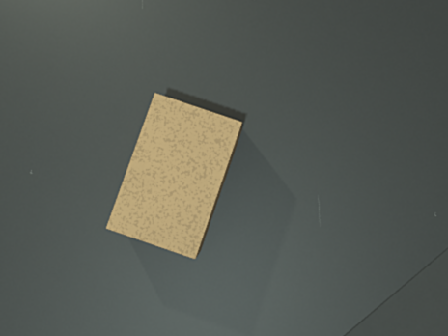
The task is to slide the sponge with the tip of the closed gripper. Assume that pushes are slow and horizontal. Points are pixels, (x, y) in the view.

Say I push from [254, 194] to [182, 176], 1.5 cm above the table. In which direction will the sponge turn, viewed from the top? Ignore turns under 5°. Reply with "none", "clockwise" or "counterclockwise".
none
